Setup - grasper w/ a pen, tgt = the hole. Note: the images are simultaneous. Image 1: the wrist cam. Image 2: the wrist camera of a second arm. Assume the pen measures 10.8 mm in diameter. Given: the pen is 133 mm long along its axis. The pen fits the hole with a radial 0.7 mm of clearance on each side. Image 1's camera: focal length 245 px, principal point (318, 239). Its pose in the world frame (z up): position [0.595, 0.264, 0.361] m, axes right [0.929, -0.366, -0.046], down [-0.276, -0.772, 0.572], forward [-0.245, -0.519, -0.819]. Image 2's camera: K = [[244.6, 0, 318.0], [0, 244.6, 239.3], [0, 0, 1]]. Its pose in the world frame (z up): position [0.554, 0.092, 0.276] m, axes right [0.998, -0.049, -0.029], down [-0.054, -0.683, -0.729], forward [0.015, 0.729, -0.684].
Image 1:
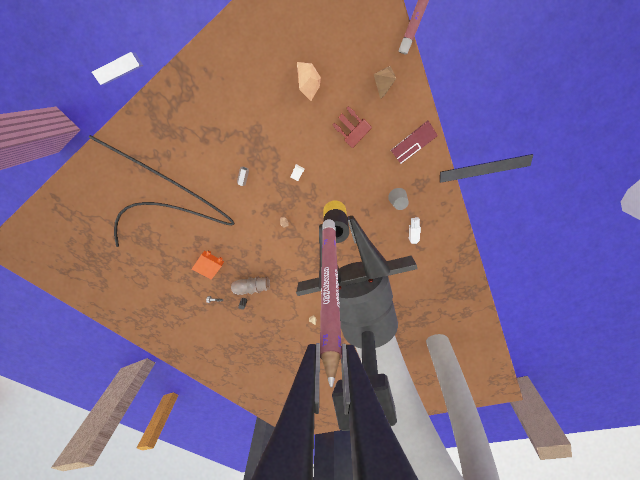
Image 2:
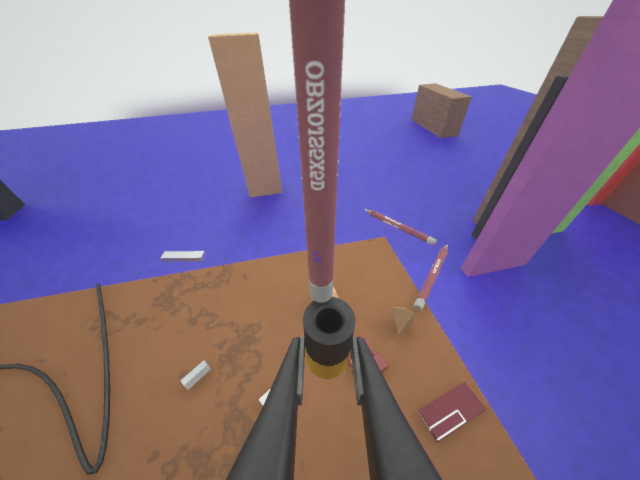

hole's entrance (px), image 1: (336, 232)
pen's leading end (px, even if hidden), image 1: (328, 224)
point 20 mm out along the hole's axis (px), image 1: (337, 245)
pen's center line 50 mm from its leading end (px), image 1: (329, 261)
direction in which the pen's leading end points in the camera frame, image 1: [0.03, -0.59, 0.81]
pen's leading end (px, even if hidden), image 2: (321, 293)
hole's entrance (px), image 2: (329, 318)
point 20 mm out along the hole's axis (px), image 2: (330, 292)
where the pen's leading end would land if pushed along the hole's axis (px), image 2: (321, 296)
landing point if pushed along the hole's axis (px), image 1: (328, 222)
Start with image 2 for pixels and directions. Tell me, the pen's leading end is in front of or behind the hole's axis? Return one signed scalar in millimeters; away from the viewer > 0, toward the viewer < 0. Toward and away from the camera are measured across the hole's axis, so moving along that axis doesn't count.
+11.7
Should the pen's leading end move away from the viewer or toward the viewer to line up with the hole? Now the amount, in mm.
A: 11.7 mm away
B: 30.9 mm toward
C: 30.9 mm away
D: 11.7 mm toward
D
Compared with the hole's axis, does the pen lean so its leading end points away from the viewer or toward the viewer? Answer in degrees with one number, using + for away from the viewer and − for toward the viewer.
+1
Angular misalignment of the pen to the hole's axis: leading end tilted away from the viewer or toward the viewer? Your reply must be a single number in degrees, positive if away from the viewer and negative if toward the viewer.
+1
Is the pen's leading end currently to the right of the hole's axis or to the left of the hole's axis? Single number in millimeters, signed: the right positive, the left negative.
-4.0
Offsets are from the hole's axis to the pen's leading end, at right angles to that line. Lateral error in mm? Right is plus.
-4.0 mm
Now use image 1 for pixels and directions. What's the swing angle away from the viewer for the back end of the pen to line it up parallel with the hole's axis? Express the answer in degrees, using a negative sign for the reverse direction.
-1
